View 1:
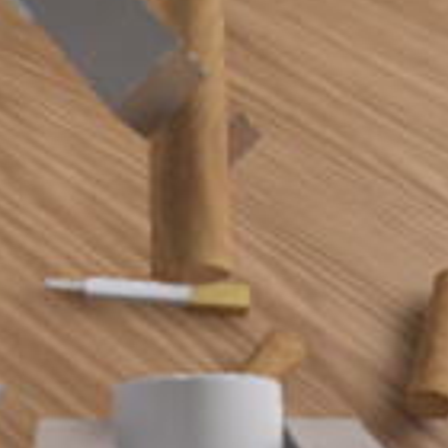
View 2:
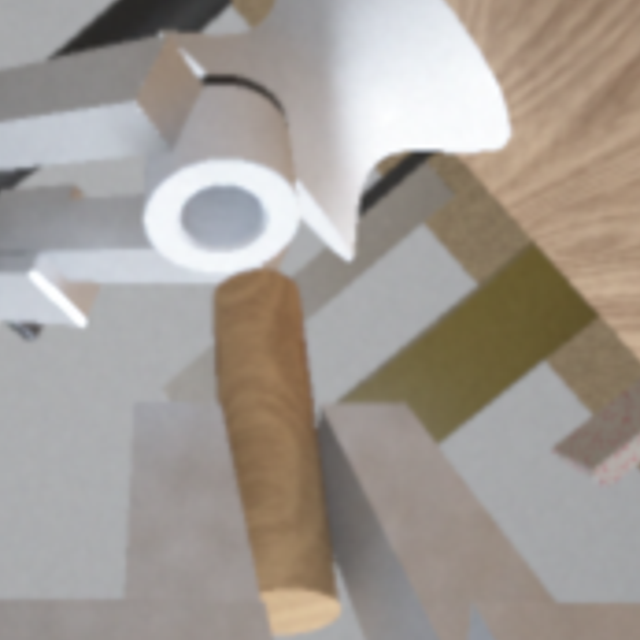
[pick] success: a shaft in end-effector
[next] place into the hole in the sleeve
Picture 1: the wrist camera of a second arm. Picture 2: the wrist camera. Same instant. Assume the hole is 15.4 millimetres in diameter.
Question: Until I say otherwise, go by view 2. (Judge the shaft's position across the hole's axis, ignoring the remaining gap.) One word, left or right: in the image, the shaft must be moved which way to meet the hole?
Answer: left
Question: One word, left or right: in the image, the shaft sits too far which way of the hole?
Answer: right
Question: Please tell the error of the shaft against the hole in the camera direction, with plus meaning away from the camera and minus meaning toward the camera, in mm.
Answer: -2 mm
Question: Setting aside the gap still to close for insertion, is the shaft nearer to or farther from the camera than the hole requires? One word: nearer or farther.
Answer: nearer
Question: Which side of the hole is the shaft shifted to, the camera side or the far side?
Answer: The camera side, 2 mm.
